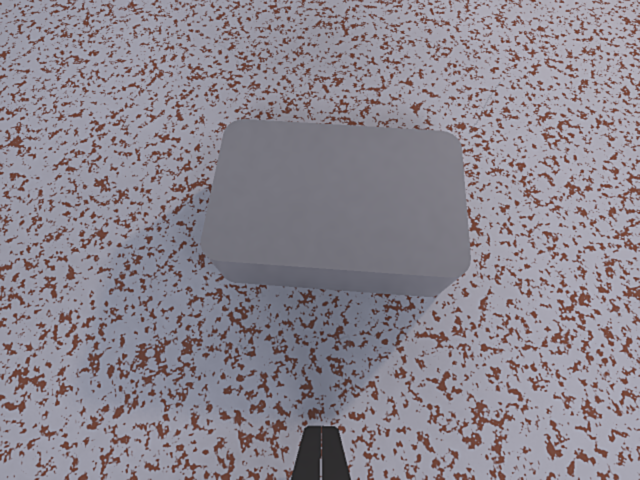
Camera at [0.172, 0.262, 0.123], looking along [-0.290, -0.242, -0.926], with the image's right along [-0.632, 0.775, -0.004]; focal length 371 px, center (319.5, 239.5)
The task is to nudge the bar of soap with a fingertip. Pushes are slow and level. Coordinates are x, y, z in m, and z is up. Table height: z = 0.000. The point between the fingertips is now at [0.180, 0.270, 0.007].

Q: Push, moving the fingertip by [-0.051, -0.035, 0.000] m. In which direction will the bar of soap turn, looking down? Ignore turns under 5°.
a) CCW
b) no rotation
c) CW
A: b

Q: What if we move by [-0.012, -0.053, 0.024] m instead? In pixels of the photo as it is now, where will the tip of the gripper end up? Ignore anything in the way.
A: [191, 262]
